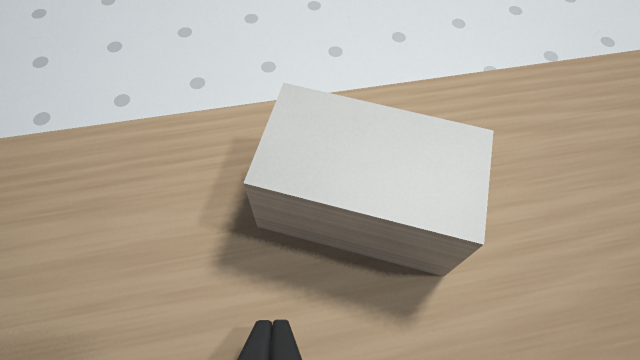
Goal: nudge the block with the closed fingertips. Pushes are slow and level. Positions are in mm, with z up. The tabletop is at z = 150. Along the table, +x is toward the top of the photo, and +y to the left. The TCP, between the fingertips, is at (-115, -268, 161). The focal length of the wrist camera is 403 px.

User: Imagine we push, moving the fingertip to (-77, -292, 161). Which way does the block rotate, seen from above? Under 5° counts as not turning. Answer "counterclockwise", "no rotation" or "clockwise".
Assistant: no rotation

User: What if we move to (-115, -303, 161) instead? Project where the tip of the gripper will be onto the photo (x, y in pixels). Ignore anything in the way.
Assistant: (390, 330)
